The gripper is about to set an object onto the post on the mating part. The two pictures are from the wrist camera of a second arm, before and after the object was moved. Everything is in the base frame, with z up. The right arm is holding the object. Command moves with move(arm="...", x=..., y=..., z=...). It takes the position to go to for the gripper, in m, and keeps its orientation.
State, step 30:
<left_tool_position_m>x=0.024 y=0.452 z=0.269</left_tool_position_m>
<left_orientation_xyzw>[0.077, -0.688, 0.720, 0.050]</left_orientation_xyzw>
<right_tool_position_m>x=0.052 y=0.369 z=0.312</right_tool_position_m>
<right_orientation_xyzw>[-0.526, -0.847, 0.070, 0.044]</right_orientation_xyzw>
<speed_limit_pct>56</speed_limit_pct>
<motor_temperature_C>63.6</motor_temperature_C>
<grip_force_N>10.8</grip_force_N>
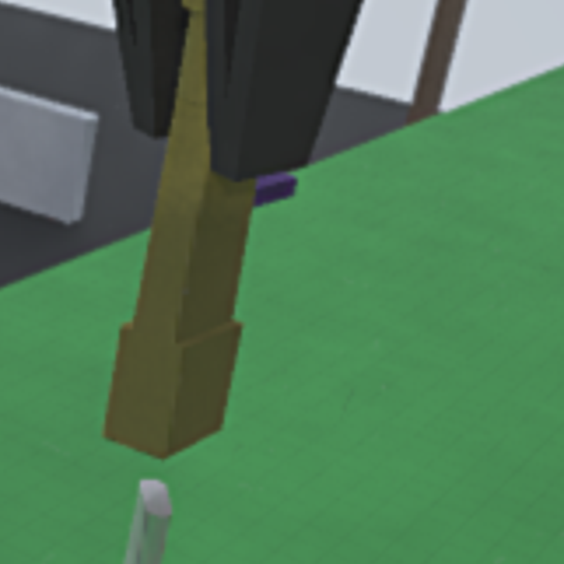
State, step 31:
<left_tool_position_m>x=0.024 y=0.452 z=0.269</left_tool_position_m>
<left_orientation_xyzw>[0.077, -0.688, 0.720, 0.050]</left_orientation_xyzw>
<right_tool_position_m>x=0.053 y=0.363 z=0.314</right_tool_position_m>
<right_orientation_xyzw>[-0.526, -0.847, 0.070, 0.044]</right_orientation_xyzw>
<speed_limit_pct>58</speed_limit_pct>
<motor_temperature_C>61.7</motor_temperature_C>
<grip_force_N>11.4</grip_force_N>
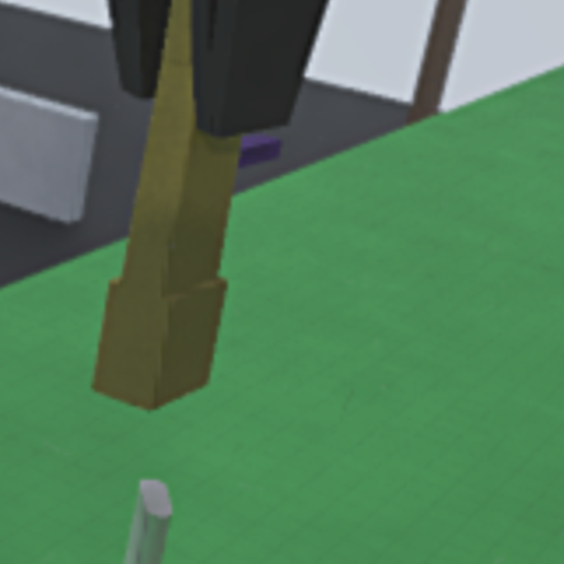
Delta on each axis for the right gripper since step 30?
x=0.001 y=-0.006 z=0.002
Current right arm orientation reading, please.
[-0.526, -0.847, 0.070, 0.044]
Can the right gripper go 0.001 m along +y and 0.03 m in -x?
move(arm="right", x=0.023, y=0.364, z=0.314)
